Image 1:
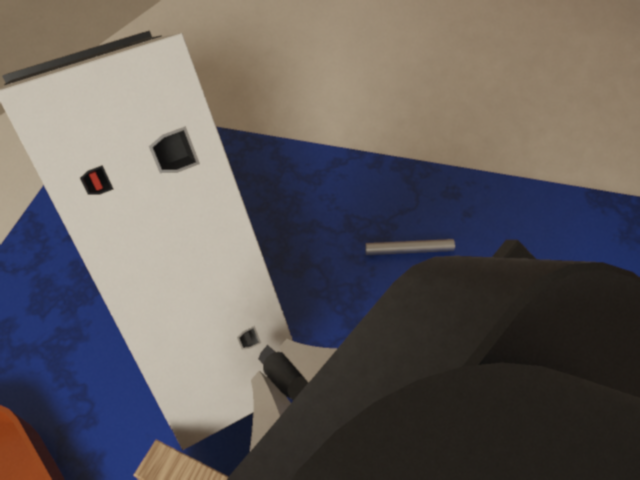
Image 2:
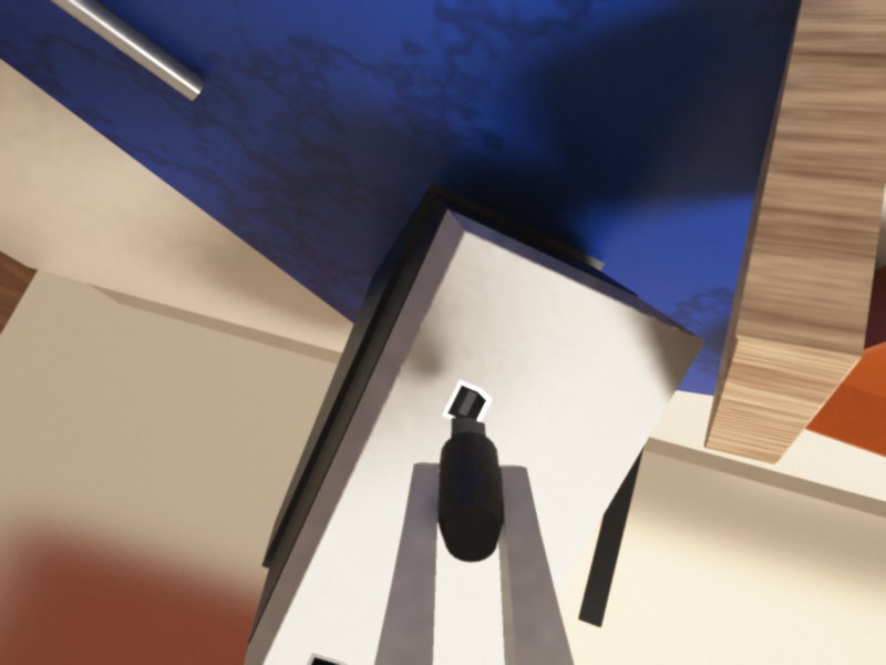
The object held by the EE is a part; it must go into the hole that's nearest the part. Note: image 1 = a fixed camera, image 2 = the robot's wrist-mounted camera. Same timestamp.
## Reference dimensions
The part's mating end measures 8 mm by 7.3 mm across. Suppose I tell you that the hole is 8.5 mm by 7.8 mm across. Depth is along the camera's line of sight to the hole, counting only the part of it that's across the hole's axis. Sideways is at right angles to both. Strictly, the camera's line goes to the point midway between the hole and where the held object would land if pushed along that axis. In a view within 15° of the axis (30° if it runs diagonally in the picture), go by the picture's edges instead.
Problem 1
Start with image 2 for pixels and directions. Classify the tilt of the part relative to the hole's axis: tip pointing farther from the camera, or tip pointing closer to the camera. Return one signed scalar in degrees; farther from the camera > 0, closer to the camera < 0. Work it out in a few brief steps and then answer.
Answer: If it were straight, the part would be seen about 27° from end-on
It's seen about 29° from end-on
Its rear end leans 29 - 27 = 2° farther from the camera, so its tip points closer to the camera
Final answer: -2
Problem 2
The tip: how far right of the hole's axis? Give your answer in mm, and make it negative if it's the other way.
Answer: -1.9
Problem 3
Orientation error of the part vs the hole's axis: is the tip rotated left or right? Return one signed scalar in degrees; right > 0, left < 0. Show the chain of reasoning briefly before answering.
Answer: Tip at (467, 433)
30 mm back along its center line: (471, 518)
If it were straight, that would be at (487, 510)
The difference has a component of 18.0 px left
At about 5.74 px/mm, that's 18.0 / 5.74 = 3.1 mm
Its rear end leans asin(3.1 / 30) = 6° that way, so its tip points right
Final answer: +6
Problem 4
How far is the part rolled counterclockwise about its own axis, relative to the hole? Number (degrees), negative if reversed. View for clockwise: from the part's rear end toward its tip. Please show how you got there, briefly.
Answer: Across its tip, its midline runs from (450, 433) to (484, 434)
Matched to the hole, that would run from (452, 427) to (482, 440)
So it's rolled about 24° counterclockwise
Final answer: +24
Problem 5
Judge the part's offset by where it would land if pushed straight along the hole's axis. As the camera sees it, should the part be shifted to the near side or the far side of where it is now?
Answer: the far side
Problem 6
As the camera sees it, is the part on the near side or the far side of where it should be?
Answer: the near side
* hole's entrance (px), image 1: (248, 339)
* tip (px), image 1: (267, 355)
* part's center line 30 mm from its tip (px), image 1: (296, 384)
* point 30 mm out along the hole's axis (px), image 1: (270, 371)
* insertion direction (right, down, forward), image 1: [-0.42, -0.29, 0.86]
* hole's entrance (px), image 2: (468, 404)
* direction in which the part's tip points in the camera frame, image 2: [0.02, -0.34, 0.94]
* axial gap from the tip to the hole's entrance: 18.7 mm
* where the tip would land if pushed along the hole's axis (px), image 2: (458, 400)
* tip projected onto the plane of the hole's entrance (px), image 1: (254, 336)
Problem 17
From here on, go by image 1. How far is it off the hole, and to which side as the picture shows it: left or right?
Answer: 2.5 mm to the right
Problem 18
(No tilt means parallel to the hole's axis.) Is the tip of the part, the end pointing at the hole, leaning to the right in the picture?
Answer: No
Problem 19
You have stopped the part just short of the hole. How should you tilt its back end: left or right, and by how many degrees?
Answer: Left, 5°
